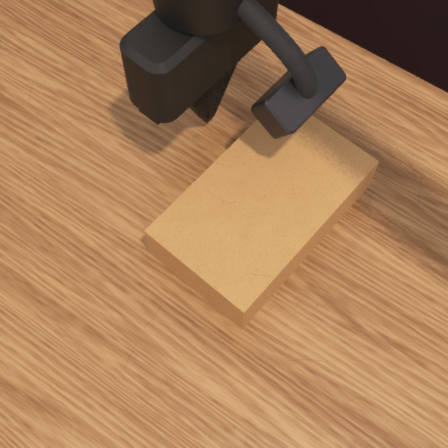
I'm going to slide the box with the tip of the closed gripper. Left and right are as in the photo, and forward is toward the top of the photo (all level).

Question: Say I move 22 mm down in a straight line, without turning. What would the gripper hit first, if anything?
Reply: The table
